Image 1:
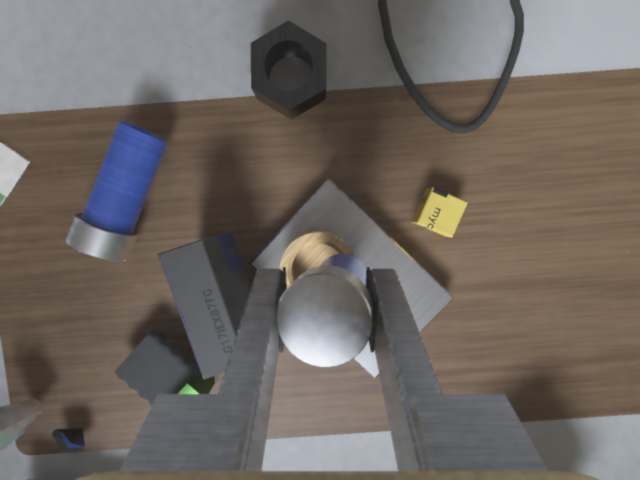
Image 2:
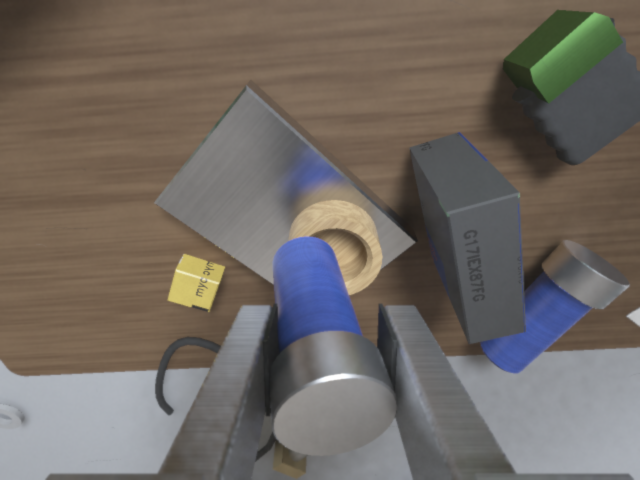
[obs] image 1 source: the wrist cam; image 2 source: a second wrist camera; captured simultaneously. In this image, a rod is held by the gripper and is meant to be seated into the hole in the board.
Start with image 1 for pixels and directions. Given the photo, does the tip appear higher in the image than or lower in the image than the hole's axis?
lower

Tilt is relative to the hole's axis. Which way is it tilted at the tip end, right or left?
right

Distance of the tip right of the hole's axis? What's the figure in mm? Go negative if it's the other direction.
12.1

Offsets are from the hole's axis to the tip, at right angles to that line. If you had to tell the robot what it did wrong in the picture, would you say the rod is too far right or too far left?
I'd say it's too far right.

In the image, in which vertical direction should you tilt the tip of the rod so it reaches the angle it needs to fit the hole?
Down

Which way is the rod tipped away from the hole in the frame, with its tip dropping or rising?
rising
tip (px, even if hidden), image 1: (342, 277)
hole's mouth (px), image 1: (318, 271)
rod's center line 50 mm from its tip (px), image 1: (330, 305)
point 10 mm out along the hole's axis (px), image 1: (318, 274)
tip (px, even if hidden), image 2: (304, 261)
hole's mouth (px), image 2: (334, 261)
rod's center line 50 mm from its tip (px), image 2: (324, 359)
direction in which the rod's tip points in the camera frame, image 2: [-0.15, -0.52, 0.84]
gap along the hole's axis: 4.1 mm
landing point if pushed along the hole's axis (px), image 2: (304, 255)
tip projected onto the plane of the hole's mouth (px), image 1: (341, 276)

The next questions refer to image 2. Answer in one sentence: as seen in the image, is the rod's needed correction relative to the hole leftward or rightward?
Its needed correction is rightward.
